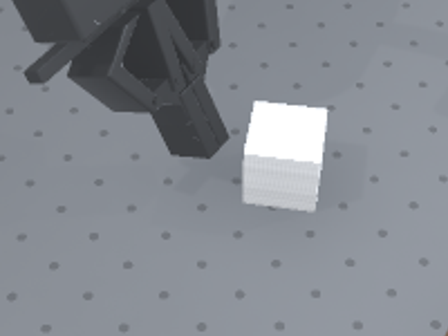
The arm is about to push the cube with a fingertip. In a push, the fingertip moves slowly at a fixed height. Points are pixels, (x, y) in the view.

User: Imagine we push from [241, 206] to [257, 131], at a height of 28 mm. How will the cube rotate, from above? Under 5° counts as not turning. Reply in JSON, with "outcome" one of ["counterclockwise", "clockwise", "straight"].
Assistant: {"outcome": "clockwise"}
